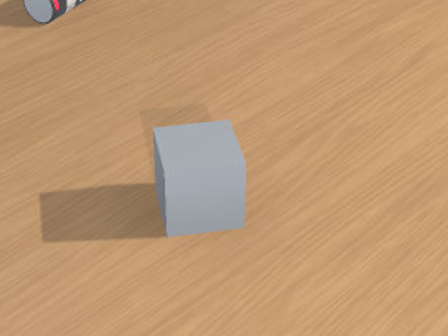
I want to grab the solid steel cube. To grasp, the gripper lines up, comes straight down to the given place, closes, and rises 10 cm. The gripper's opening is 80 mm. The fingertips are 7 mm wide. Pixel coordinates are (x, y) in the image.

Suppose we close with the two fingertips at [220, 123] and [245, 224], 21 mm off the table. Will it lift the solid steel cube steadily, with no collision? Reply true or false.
true
